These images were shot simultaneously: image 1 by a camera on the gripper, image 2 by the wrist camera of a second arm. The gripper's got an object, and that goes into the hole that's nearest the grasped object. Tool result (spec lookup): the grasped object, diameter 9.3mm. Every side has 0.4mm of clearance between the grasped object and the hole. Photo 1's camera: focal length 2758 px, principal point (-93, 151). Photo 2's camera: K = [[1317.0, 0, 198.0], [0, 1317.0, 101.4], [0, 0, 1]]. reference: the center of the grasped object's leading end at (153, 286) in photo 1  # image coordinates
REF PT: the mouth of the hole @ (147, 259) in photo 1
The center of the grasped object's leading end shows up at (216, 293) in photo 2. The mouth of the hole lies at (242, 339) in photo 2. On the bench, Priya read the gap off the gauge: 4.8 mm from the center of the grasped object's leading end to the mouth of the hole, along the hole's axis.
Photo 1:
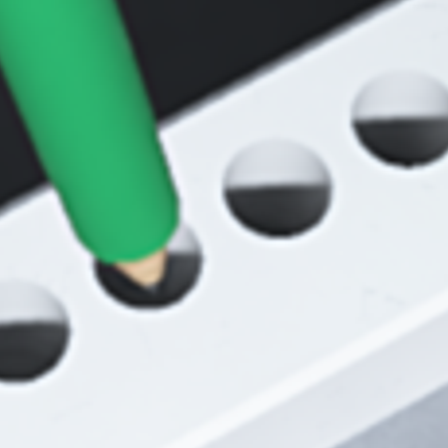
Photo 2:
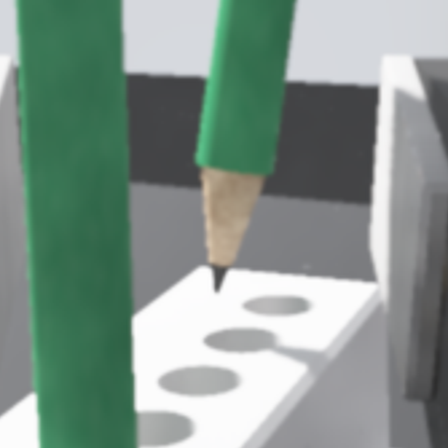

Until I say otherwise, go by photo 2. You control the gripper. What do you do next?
Swing the object's upper end 9° left and 4° toward the camera, pivoting on its bottom. Move the object 3.0 mm right and 3.2 mm toward the camera. Then slide it straight in.
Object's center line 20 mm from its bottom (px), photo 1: (117, 190)
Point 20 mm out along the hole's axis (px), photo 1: (153, 172)
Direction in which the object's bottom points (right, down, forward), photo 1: [0.22, 0.43, 0.87]
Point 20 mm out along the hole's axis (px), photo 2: (239, 178)
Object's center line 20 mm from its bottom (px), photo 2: (239, 133)
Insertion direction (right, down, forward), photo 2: [0.03, 0.99, 0.17]
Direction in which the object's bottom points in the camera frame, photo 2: [-0.14, 0.99, 0.10]
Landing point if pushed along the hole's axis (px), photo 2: (217, 331)
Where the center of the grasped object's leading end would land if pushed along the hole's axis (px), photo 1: (152, 305)
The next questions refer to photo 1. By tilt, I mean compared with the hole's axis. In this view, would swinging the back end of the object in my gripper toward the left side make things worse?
Yes
